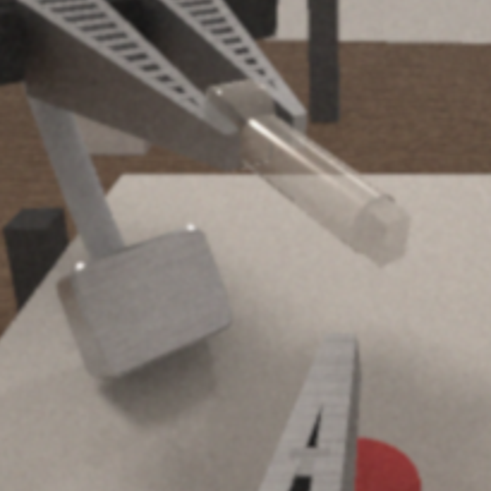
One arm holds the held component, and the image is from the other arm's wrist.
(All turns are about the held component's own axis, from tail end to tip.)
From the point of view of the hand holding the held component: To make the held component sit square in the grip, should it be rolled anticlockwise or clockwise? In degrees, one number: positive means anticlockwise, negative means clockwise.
-1.1
